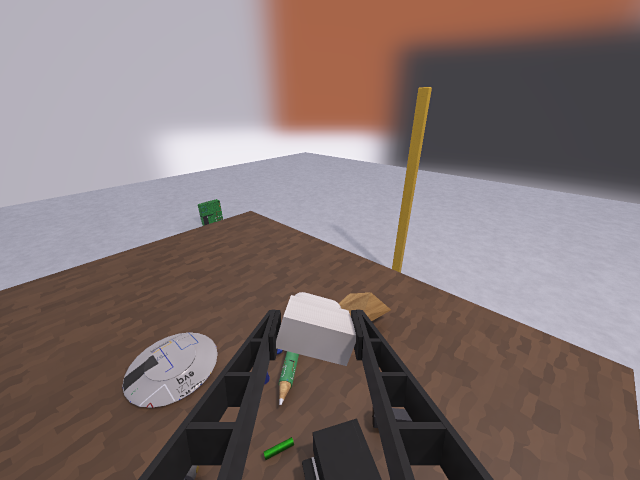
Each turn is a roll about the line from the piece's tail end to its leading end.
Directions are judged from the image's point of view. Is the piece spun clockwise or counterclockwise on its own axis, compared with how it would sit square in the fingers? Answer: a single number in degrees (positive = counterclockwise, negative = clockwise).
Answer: -17

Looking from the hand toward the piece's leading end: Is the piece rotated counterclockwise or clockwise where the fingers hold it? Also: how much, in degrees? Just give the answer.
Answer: clockwise, 17°

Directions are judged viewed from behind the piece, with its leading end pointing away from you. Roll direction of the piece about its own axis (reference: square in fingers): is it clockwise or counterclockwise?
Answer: clockwise

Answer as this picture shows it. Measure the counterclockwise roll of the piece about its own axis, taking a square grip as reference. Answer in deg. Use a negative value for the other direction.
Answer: -17
